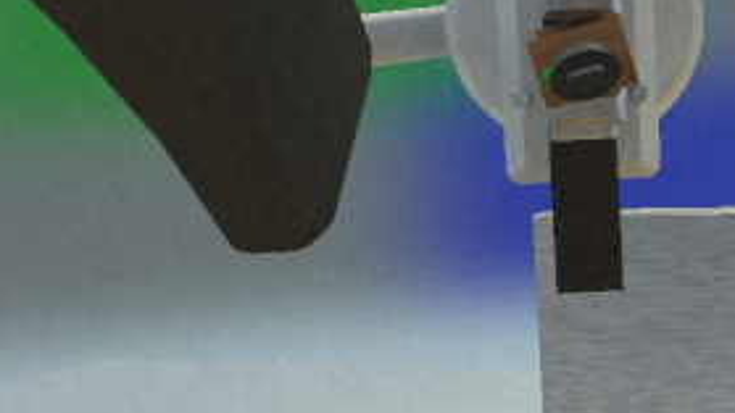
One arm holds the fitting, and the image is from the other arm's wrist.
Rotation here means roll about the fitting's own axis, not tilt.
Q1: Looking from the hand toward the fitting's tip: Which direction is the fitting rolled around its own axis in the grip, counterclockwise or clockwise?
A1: clockwise

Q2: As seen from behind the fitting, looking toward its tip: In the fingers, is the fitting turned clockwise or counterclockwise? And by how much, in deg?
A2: clockwise, 14°

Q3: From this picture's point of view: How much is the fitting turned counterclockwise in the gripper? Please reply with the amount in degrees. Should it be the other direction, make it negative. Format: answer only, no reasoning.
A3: 14
